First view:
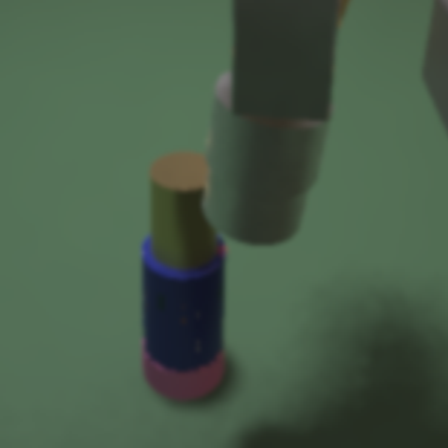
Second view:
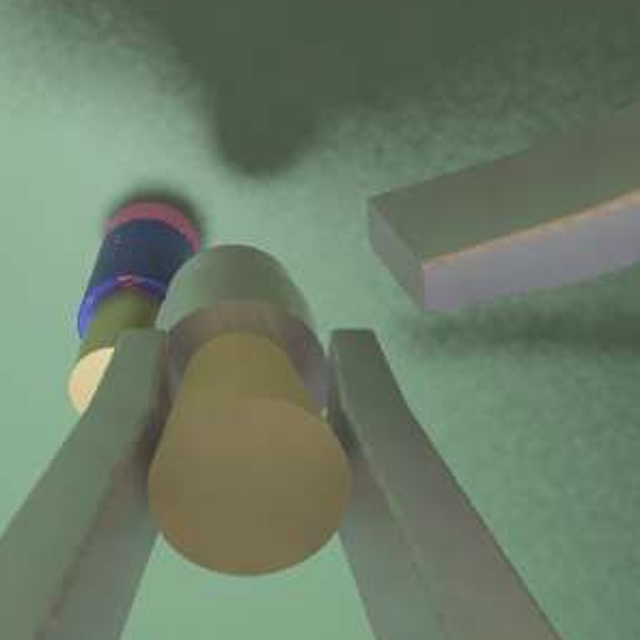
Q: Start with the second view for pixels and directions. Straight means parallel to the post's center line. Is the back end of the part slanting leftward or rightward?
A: It slants rightward.
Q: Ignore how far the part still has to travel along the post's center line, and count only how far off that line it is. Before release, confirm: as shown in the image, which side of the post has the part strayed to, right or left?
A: Right
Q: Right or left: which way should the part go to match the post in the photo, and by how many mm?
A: Left, 18.8 mm
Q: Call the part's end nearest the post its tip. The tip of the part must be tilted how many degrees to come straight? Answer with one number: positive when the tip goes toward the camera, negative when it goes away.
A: +8°
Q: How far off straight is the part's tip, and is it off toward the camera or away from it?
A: 8°, away from the camera
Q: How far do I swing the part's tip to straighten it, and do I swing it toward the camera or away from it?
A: 8°, toward the camera
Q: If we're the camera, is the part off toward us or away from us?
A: toward us
